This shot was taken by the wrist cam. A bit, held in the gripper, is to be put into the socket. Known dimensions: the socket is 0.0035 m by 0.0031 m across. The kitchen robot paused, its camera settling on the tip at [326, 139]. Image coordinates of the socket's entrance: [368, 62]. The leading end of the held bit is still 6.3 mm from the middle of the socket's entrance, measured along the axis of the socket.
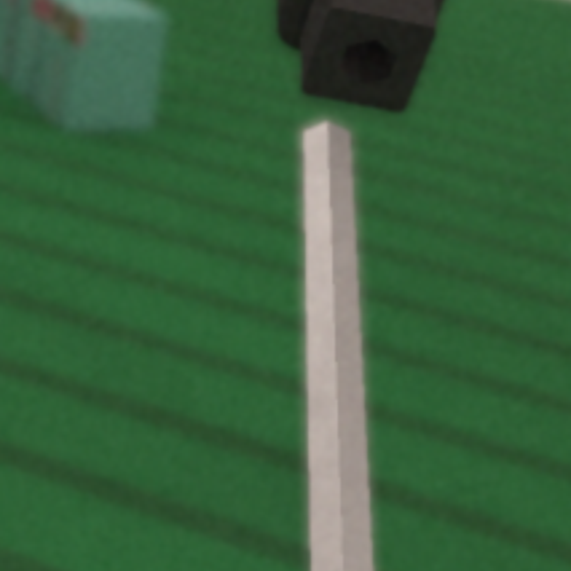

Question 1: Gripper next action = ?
Swing the bit's tail end 3° to the far side, pivoting on its tip. Turn it 14° clockwise, as seen from its tail end. Shift the bit 2.5 mm right. Then guide it straight in.
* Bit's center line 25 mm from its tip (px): [339, 521]
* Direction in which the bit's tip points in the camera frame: [-0.01, -0.54, 0.84]
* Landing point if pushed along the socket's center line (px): [325, 64]
